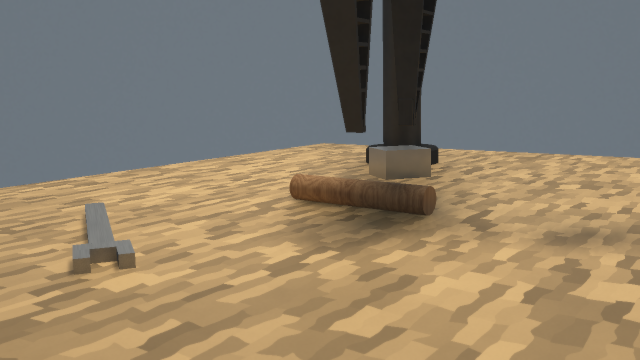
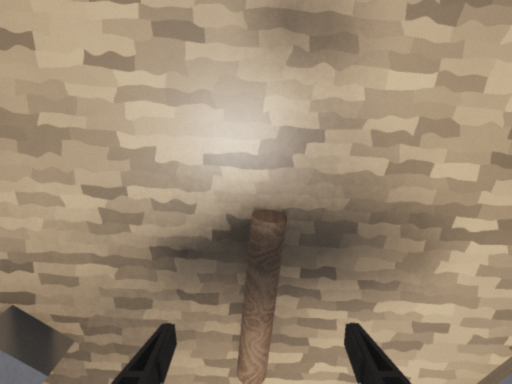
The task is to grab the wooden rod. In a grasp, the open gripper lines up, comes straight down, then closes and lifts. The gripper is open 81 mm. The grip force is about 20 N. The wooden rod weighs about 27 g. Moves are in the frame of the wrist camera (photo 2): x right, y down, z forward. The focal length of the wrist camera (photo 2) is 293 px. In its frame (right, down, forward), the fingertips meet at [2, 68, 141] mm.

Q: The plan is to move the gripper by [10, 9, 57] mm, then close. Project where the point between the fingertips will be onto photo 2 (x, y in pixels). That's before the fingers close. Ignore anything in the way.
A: [273, 305]

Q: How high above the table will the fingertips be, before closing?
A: 10 mm

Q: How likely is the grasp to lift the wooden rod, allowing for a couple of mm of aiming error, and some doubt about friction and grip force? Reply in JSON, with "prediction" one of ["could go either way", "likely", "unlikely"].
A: {"prediction": "likely"}

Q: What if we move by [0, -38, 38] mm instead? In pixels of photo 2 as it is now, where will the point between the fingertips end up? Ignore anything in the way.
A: [259, 241]

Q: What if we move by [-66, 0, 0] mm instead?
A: [122, 333]

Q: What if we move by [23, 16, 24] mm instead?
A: [300, 341]

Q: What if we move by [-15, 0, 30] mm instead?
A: [234, 308]

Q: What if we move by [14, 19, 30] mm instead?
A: [283, 341]

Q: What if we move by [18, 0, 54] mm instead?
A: [286, 294]

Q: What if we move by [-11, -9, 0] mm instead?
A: [236, 315]
